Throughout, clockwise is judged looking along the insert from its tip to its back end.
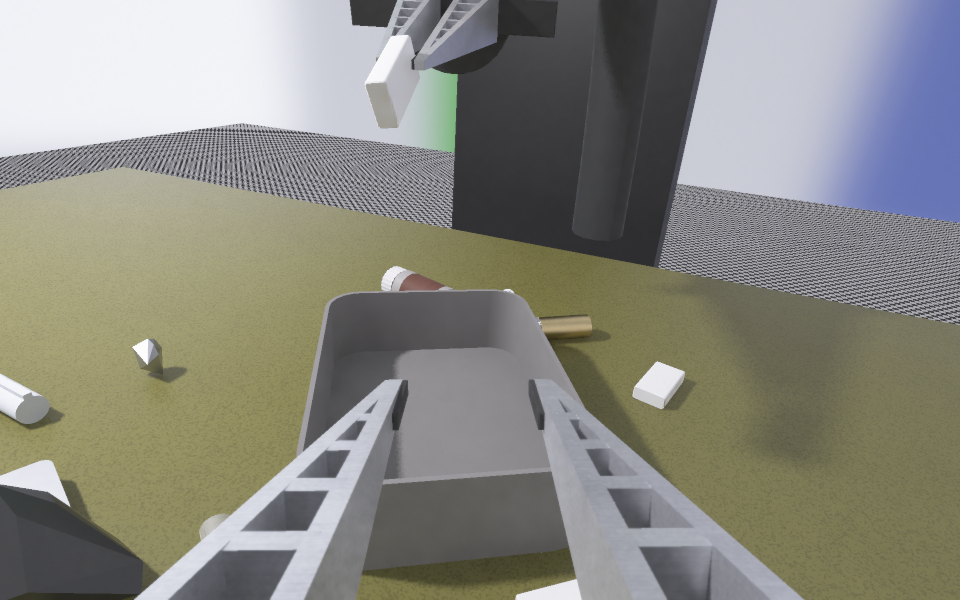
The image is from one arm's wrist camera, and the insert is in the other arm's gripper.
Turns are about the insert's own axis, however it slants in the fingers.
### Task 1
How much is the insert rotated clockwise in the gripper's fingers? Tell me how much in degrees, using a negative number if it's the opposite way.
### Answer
-8
